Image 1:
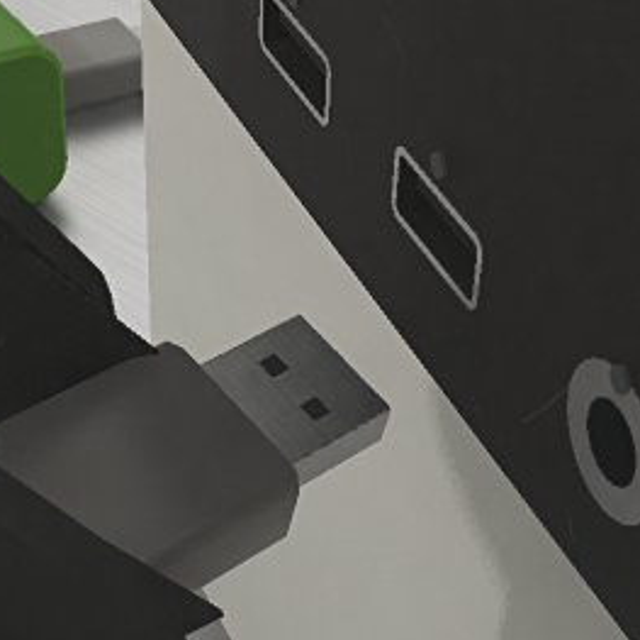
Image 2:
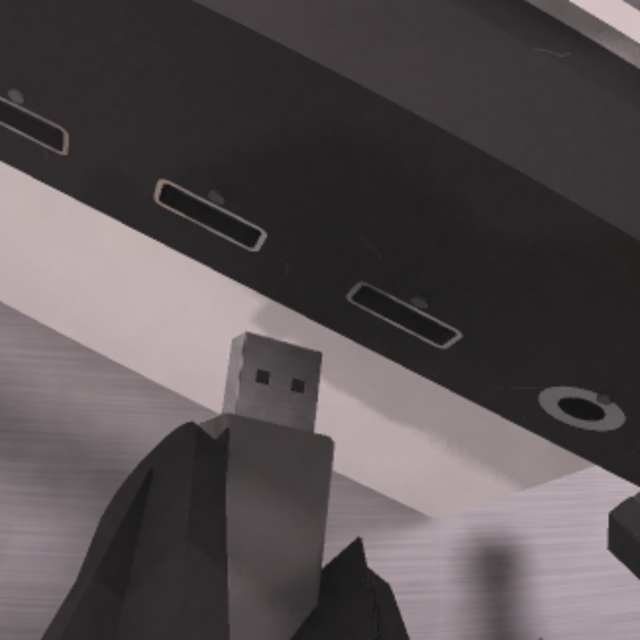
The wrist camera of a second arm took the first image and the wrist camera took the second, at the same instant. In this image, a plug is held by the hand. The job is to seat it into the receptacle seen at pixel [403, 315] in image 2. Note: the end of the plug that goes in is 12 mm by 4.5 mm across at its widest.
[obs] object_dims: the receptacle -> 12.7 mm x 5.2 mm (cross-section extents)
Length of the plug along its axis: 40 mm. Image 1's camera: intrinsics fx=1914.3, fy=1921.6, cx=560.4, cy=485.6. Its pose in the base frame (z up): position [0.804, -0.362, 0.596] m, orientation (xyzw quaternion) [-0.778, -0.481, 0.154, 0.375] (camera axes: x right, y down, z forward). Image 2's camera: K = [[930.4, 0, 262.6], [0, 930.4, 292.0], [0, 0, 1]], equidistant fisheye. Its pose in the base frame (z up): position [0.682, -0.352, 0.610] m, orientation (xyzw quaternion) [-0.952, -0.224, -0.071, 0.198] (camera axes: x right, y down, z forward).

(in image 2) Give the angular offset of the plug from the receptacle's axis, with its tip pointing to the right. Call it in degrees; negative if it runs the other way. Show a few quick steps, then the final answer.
Tip at x=277, y=344
30 mm back along its center line: x=250, y=564
If it were straight, that would be at x=184, y=543
The difference has a component of 68.2 px to the right
At about 7.84 px/mm, that's 68.2 / 7.84 = 8.7 mm
Its rear end leans asin(8.7 / 30) = 17° that way, so its tip points to the left
Answer: -17
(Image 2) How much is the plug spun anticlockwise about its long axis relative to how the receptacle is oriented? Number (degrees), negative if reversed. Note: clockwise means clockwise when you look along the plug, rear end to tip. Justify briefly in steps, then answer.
Across its tip, its midline runs from x=238, y=334 to x=315, y=355
Matched to the receptacle, that would run from x=235, y=336 to x=319, y=352
So it's rolled about 13° clockwise
Answer: -13
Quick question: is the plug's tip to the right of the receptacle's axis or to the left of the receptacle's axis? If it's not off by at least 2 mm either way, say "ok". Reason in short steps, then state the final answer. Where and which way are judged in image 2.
Tip at x=277, y=344, receptacle at x=403, y=315
Gap along the axis ≈ 1.9 mm
Pushed straight in, it lands at x=283, y=333
Its miss has a component of 103.2 px to the left
Scale that way ≈ 7.84 px/mm
Offset = 103.2 / 7.84 = 13.2 mm
Answer: left
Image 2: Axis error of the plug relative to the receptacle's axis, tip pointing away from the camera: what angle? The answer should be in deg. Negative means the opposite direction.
-3
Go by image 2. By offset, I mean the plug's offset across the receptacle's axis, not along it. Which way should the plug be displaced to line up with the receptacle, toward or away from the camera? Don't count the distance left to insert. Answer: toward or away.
toward
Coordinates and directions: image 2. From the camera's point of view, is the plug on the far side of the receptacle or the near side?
The far side
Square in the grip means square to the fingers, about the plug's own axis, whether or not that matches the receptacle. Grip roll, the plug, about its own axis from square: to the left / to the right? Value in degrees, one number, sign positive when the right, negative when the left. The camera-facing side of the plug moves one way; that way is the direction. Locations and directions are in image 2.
-2
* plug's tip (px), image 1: x=341, y=376
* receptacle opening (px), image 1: x=435, y=226
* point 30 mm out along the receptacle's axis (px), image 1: x=36, y=316
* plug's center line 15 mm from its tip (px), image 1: x=200, y=453
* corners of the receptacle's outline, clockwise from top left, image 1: x=400, y=151, x=478, y=246, x=472, y=304, x=395, y=208
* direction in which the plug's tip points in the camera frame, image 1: [0.68, -0.44, 0.58]
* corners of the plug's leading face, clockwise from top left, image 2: x=231, y=338, x=245, y=330, x=323, y=351, x=308, y=358
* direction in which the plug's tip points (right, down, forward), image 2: [0.12, -0.92, 0.37]
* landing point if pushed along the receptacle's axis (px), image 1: x=362, y=370
